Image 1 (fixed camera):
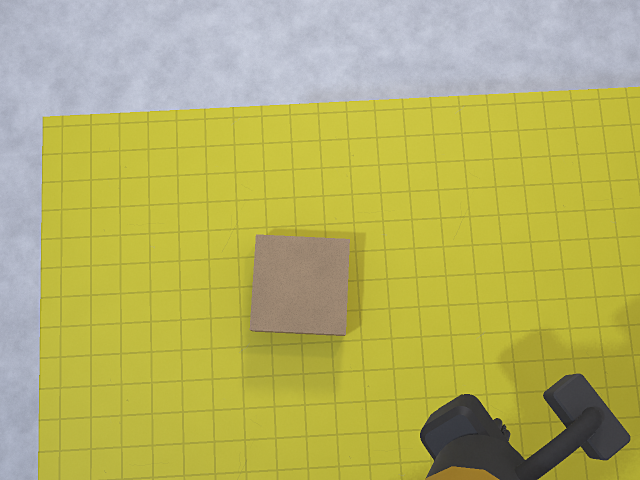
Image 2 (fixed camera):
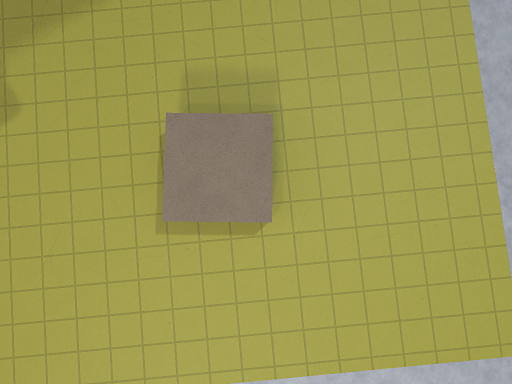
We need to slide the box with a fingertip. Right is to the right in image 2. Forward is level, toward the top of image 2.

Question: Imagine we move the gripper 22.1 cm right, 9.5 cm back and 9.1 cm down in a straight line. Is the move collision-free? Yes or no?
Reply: No
